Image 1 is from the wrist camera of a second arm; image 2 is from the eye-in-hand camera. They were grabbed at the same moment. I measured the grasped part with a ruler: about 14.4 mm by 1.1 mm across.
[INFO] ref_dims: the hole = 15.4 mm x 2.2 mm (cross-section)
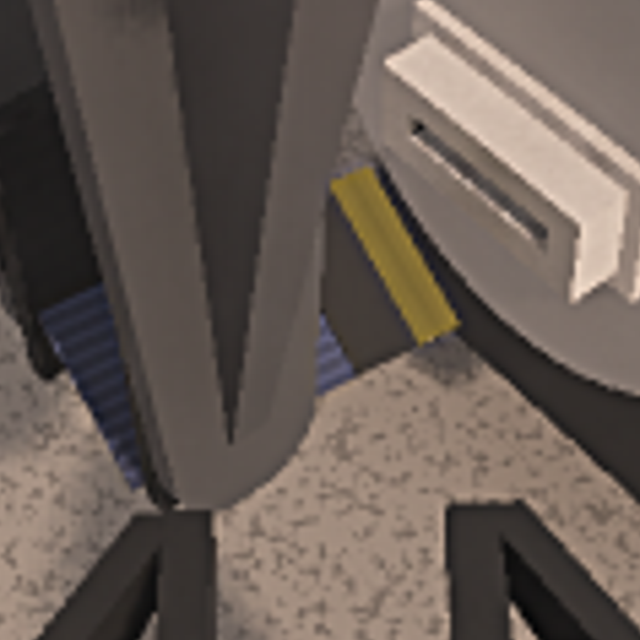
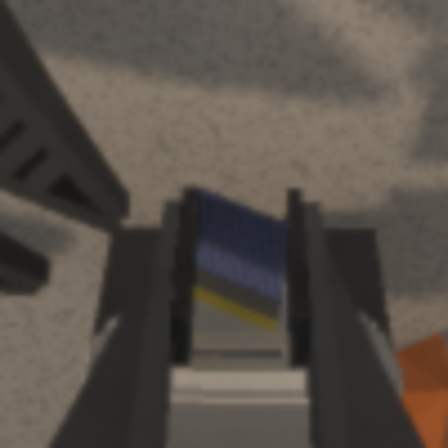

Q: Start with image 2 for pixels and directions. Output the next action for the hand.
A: Tilt the grasped part's rear end 2.2° to the left and 9.2° further from the camera, pivoting on its leading end. Roll it 27.6° anticlockwise, as seen from its rear end. Move the grasped part 3 mm nearer to the camera. Then push it straight in.
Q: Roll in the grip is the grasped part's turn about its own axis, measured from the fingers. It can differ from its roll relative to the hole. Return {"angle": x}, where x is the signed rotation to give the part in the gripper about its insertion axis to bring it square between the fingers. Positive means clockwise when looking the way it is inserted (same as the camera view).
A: {"angle": -27.8}
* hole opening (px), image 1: (475, 180)
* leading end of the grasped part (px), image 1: (411, 247)
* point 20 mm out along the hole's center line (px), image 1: (273, 310)
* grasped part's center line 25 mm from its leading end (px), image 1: (141, 373)
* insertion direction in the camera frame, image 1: [0.78, -0.52, 0.35]
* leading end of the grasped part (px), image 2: (235, 313)
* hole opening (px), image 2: (233, 351)
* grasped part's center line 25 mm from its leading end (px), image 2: (242, 225)
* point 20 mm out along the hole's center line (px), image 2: (233, 272)
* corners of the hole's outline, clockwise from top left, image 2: (184, 345), (282, 347), (282, 356), (183, 354)
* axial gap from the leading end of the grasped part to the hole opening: 6 mm
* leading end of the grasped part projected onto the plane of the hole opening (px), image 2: (234, 337)
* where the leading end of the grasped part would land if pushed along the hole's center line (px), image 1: (472, 207)
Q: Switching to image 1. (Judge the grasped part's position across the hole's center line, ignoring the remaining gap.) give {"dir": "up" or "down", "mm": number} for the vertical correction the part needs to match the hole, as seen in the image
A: {"dir": "up", "mm": 2}
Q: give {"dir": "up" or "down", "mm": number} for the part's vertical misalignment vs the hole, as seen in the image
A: {"dir": "down", "mm": 2}
